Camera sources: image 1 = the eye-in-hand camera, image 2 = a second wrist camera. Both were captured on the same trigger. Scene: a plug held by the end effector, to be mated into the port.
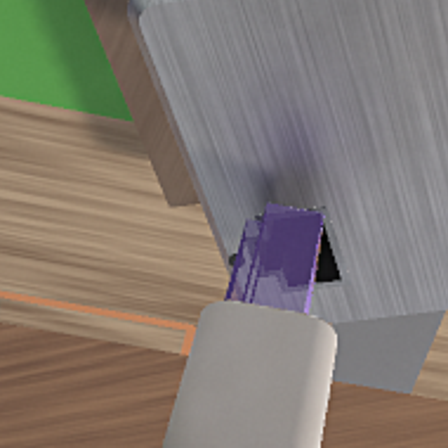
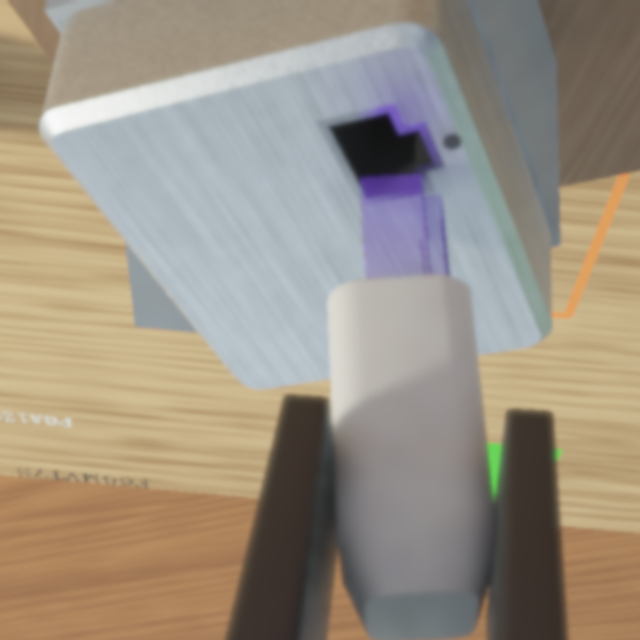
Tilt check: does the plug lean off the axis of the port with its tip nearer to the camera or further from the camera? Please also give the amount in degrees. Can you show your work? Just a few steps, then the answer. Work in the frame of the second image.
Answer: Tip at (391, 211)
30 mm back along its center line: (408, 444)
If it were straight, that would be at (378, 447)
The difference has a component of 3.5 px nearer to the camera
At about 5.11 px/mm, that's 3.5 / 5.11 = 0.7 mm
Its tail end leans asin(0.7 / 30) = 1° that way, so its tip points further from the camera
Answer: further, 1°

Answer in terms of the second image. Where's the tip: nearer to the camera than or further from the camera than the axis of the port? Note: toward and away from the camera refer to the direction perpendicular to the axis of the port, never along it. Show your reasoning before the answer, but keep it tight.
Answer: The second image: tip at (391, 211), port at (377, 157)
The first image: tip at (291, 240), port at (303, 250)
Let g be the gap along the axis, d the offset away from the second image's camera, and s the offset to the right in the second image
s ≈ 2.0 mm
In the second image it looks 5.7 mm out along the axis: 0.73 g + 0.68 d - 0.01 s = 5.7
In the first image it looks -1.0 mm out along the axis: 0.76 g - 0.65 d - 0.06 s = -1.0
Solving: g = 3.1 mm, d = 5.0 mm
Answer: further

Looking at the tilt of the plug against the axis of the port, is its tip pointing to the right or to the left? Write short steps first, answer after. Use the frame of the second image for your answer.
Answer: Tip at (391, 211)
30 mm back along its center line: (408, 444)
If it were straight, that would be at (378, 447)
The difference has a component of 30.3 px to the right
At about 10.15 px/mm, that's 30.3 / 10.15 = 3.0 mm
Its tail end leans asin(3.0 / 30) = 6° that way, so its tip points to the left
Answer: left

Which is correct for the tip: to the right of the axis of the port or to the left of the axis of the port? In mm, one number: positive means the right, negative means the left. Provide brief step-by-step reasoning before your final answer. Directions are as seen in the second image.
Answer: Tip at (391, 211), port at (377, 157)
Gap along the axis ≈ 3.1 mm
Pushed straight in, it lands at (392, 189)
Its miss has a component of 17.8 px to the right
Scale that way ≈ 9.13 px/mm
Offset = 17.8 / 9.13 = 1.9 mm
Answer: +1.9

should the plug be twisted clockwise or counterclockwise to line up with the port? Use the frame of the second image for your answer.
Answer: counterclockwise

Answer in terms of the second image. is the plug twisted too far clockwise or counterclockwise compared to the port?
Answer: clockwise
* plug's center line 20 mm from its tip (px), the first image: (257, 393)
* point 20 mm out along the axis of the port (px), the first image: (291, 399)
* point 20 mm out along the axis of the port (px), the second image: (367, 307)
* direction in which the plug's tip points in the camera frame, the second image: [-0.05, -0.87, 0.50]
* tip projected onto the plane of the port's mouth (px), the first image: (294, 219)
